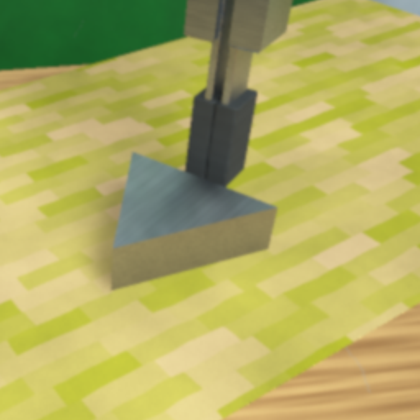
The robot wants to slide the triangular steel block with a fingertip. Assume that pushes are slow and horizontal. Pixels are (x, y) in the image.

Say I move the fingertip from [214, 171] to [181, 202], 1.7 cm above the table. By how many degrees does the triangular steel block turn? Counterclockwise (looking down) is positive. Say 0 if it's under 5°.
0
